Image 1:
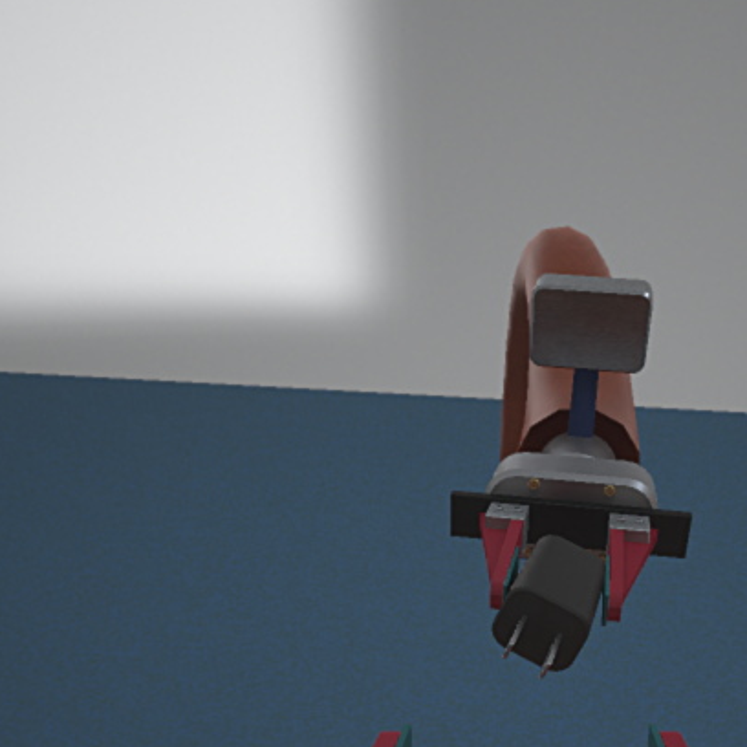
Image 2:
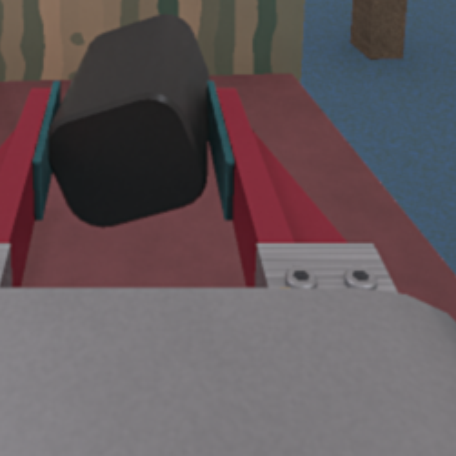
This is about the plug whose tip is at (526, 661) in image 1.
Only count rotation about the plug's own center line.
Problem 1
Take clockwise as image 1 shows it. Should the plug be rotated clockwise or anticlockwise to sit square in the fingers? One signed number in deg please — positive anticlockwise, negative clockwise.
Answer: +21
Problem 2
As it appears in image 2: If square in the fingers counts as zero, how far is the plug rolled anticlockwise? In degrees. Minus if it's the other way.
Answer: +21
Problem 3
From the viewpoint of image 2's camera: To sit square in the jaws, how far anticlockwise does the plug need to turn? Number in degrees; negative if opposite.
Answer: -21
